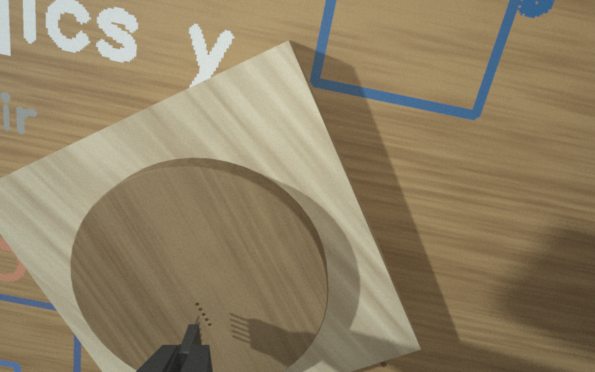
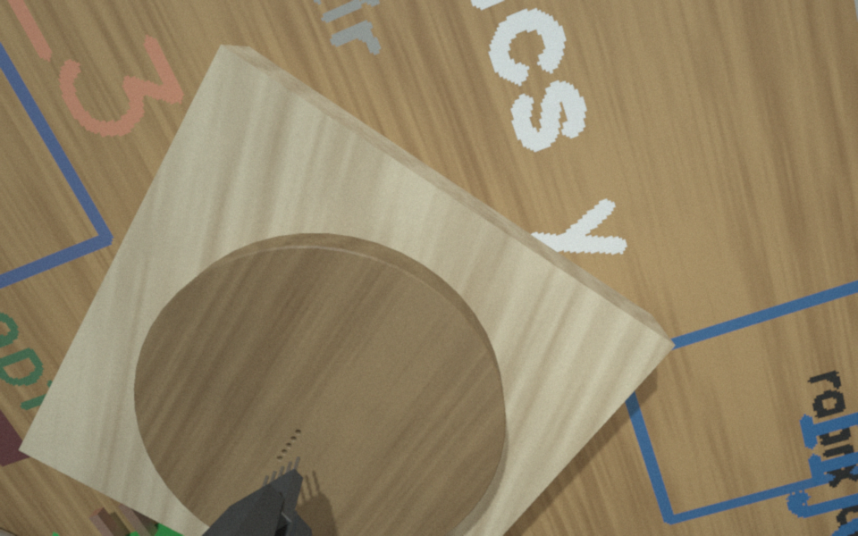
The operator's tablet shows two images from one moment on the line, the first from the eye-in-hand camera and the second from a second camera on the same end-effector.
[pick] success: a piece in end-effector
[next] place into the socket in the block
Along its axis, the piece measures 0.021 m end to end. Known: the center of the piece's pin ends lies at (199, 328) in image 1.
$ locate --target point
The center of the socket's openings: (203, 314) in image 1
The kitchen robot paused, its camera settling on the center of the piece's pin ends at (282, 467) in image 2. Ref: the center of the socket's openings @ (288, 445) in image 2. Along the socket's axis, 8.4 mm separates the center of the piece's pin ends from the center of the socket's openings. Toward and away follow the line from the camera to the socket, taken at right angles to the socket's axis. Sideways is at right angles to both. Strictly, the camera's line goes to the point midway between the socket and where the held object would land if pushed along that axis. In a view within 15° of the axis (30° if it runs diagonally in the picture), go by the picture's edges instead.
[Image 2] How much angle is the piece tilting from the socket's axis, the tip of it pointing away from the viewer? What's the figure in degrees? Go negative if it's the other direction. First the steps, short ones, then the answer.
Tip at (282, 467)
10 mm back along its center line: (273, 496)
If it were straight, that would be at (271, 494)
The difference has a component of 0.4 px away from the viewer
At about 3.38 px/mm, that's 0.4 / 3.38 = 0.1 mm
Its tail end leans asin(0.1 / 10) = 1° that way, so its tip points toward the viewer
Final answer: -1

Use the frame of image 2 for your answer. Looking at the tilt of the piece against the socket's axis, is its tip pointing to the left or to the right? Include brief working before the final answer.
Tip at (282, 467)
10 mm back along its center line: (273, 496)
If it were straight, that would be at (271, 494)
The difference has a component of 2.7 px to the right
At about 4.24 px/mm, that's 2.7 / 4.24 = 0.6 mm
Its tail end leans asin(0.6 / 10) = 3° that way, so its tip points to the left
Final answer: left

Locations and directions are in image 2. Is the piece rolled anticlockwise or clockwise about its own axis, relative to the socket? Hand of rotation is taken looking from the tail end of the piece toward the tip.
clockwise

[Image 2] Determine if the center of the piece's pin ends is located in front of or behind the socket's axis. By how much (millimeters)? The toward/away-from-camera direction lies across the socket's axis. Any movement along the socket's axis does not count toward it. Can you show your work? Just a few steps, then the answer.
Image 2: tip at (282, 467), socket at (288, 445)
Image 1: tip at (199, 328), socket at (203, 314)
Let g be the gap along the axis, d the offset away from image 2's camera, and s the offset to the right in image 2
s ≈ 0.8 mm
In image 2 it looks 5.4 mm out along the axis: 0.63 g + 0.78 d = 5.4
In image 1 it looks 0.5 mm across the axis (right is positive): 0.83 d + 0.55 s = 0.5
Solving: g = 8.5 mm, d = 0.1 mm
Final answer: behind, 0.1 mm
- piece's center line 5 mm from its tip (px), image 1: (196, 337)
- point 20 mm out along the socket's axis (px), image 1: (188, 351)
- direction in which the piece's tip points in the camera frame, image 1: [-0.02, -0.31, 0.95]
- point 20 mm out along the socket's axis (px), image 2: (266, 498)
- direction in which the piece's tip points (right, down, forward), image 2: [-0.01, -0.36, 0.93]
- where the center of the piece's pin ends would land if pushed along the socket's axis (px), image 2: (291, 446)
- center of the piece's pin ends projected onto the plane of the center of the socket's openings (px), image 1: (205, 314)
